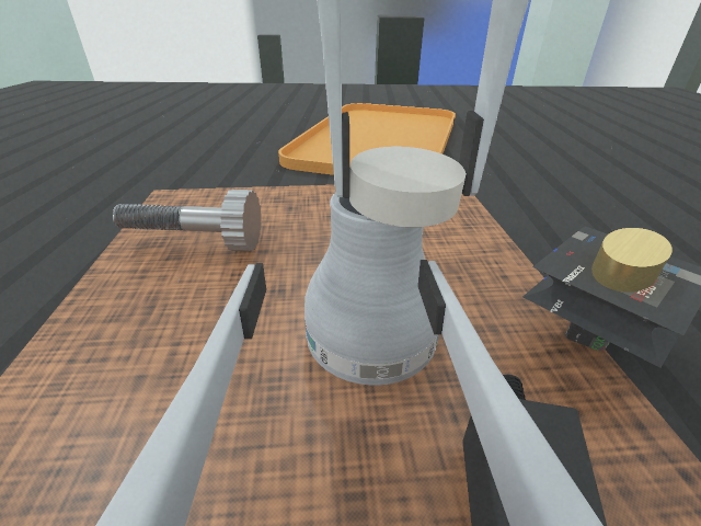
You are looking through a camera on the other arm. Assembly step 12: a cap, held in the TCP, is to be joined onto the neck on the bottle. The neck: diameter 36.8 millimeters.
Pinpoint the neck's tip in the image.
[378, 199]

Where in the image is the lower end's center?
[403, 199]

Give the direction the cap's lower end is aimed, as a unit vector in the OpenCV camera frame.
[-0.04, 0.80, 0.60]

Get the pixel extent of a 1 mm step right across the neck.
2.6

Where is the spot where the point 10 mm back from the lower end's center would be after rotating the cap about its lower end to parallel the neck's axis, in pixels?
[405, 174]

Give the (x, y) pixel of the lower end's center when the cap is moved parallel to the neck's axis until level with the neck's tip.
[402, 202]

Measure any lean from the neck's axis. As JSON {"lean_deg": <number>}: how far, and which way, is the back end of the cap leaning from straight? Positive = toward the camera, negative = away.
{"lean_deg": 2}

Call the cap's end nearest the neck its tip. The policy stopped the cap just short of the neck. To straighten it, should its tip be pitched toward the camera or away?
Its tip should be pitched toward the camera.

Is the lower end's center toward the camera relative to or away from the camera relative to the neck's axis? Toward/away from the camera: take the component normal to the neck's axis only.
Toward
